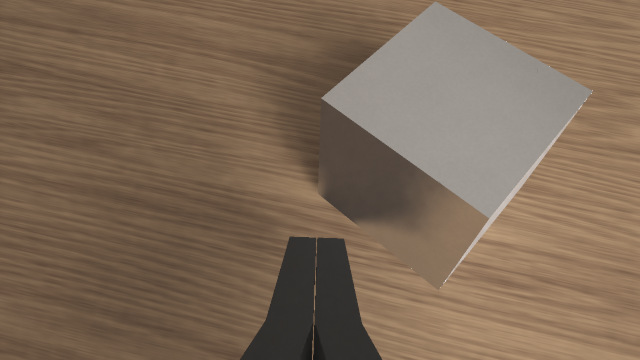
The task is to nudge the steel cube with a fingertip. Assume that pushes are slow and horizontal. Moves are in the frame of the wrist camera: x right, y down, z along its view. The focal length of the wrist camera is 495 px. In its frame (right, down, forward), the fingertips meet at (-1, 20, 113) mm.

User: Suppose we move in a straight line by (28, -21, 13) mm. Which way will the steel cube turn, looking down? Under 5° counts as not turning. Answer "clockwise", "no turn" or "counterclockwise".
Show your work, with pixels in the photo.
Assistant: The push goes from (315, 267) to (427, 177).
In the photo, it goes mostly right.
The center of mass is at (436, 149). Projected to the push's height, it's at (445, 128).
The push's line passes below the center of mass.
Pushing right, below the center of mass, turns it counterclockwise.
Answer: counterclockwise

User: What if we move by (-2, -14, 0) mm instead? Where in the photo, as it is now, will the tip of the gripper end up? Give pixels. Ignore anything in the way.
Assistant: (307, 204)
